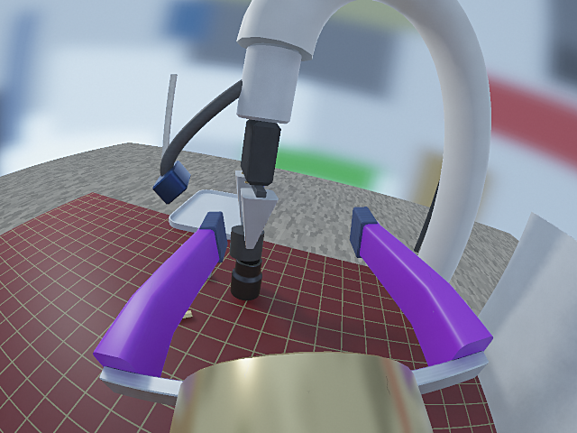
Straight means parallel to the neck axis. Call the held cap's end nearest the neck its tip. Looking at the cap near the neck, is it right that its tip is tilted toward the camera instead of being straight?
Yes

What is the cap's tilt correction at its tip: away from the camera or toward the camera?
The tip needs 8° away from the camera.

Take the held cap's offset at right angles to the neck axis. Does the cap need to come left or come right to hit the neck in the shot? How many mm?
Right, 5 mm

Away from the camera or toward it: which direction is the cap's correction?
Away from the camera.
